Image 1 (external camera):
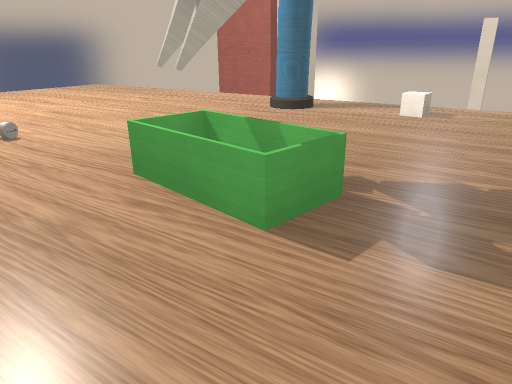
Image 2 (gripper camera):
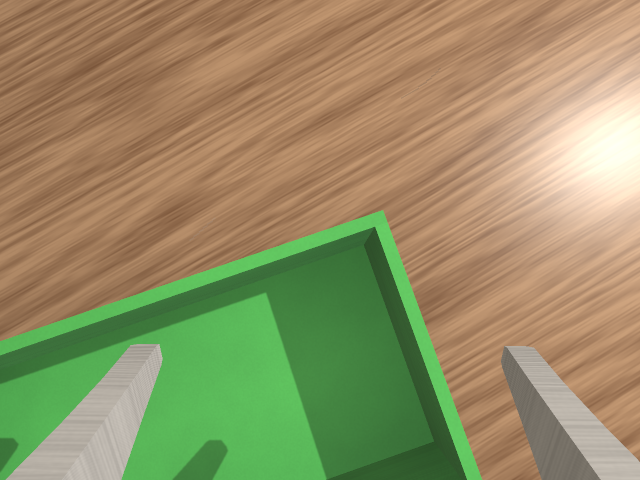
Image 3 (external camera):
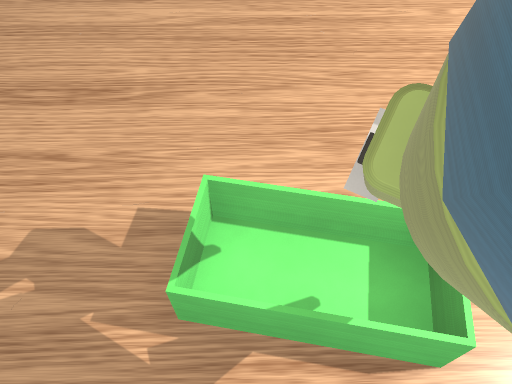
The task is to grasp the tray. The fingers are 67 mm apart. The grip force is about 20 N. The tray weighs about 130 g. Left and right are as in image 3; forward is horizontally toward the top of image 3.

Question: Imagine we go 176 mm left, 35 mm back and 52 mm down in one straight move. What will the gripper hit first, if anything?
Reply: Nothing
